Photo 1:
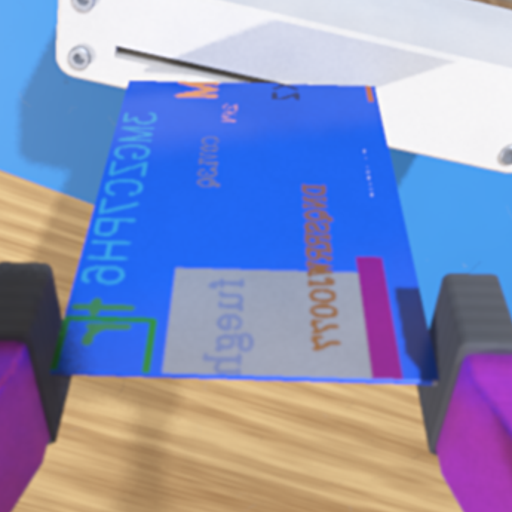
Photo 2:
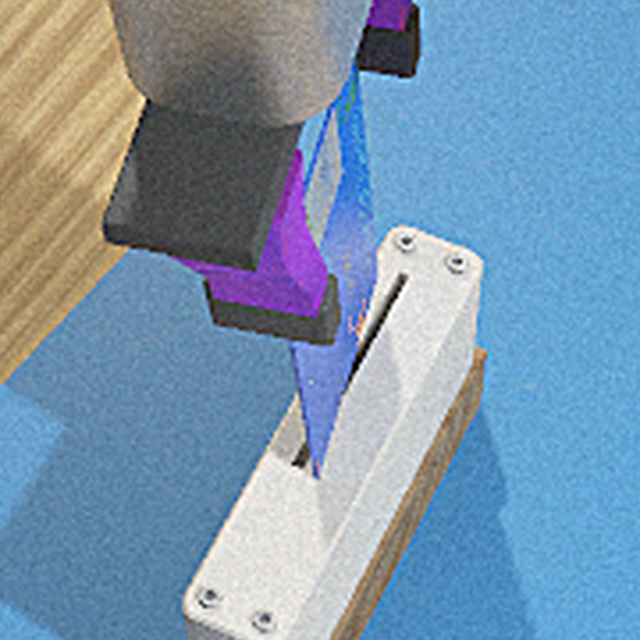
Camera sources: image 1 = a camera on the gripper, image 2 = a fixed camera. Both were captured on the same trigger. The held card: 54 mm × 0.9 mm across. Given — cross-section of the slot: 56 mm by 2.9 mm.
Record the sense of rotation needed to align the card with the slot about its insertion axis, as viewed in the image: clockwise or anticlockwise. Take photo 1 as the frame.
clockwise
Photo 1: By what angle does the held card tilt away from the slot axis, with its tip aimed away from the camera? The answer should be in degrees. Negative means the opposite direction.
-3
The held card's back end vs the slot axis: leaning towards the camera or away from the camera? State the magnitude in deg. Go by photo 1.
away, 3°
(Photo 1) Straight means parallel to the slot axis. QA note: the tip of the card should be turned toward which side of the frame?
Right
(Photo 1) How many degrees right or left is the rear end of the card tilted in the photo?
3° right.
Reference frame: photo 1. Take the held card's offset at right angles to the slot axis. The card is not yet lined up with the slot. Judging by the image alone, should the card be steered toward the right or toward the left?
Toward the left
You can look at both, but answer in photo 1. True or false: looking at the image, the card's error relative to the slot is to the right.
True
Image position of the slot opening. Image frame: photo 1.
[239, 79]
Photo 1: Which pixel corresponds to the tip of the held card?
[251, 84]
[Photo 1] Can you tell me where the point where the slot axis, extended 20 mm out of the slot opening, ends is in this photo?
[233, 120]
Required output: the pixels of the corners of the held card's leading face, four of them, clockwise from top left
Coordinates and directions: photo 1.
[135, 79], [368, 85], [368, 89], [135, 83]
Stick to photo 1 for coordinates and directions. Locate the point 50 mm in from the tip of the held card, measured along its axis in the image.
[248, 221]
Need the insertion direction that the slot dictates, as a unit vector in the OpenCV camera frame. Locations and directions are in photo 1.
[0.07, -0.64, 0.76]
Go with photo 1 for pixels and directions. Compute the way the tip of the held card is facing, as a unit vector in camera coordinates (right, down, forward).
[0.02, -0.69, 0.73]
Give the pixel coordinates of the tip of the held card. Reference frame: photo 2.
[347, 374]
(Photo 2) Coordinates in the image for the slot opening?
[352, 367]
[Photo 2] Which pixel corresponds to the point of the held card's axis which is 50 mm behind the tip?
[330, 254]
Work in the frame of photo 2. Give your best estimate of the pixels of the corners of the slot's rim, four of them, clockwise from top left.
[398, 271], [409, 275], [303, 469], [291, 464]
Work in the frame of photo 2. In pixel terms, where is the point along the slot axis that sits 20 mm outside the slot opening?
[352, 320]
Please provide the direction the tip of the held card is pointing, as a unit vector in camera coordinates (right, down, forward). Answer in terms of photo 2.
[0.05, 0.43, 0.90]
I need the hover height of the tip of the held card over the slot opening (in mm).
1.4 mm
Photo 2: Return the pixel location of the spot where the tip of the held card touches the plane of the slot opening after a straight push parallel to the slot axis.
[347, 377]
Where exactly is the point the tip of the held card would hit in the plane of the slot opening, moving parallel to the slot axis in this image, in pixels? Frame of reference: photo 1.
[252, 81]
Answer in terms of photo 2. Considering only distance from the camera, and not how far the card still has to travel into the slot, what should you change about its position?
Move it farther from the camera
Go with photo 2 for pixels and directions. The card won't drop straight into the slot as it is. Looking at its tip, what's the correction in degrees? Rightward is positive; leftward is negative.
-4°
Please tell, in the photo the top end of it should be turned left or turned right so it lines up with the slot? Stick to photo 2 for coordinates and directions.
right
